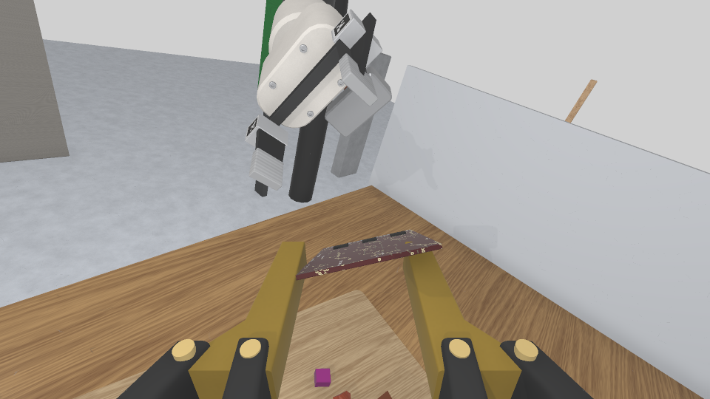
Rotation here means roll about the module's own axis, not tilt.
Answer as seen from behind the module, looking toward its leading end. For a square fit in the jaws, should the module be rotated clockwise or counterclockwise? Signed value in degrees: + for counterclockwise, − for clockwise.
-13

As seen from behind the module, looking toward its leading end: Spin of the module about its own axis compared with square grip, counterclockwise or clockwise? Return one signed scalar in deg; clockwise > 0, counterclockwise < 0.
-13

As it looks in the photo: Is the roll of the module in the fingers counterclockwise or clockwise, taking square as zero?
Counterclockwise
